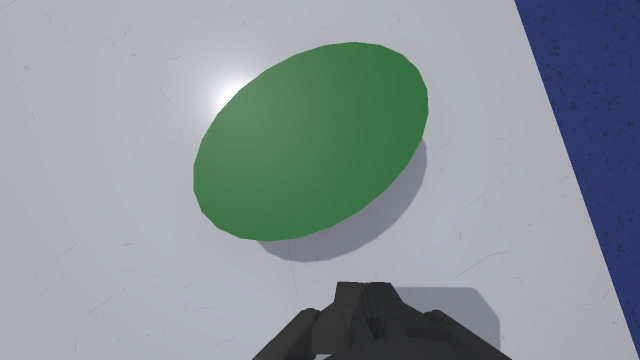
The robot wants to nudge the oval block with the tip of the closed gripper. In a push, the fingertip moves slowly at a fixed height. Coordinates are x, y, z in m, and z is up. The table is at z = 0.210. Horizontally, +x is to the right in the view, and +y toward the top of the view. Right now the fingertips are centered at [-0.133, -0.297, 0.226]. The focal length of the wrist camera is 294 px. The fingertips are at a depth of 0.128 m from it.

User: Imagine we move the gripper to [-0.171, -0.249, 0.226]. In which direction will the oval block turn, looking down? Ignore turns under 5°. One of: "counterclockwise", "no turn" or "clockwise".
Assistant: clockwise

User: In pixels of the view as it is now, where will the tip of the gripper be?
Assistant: [277, 182]

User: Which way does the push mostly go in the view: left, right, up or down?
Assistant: up

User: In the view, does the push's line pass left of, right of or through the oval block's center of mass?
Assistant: Left of it
